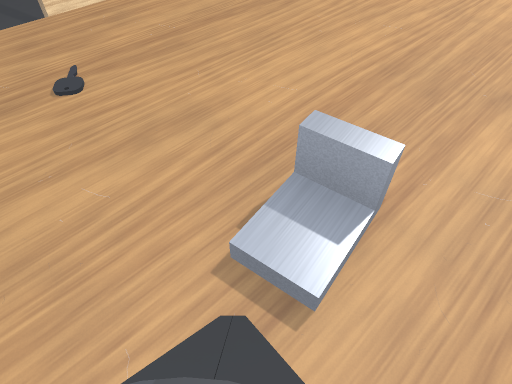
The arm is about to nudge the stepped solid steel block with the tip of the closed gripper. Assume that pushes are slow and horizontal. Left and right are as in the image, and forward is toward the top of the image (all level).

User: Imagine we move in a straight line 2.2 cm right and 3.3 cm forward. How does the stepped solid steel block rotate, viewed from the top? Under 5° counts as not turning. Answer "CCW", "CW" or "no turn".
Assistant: no turn
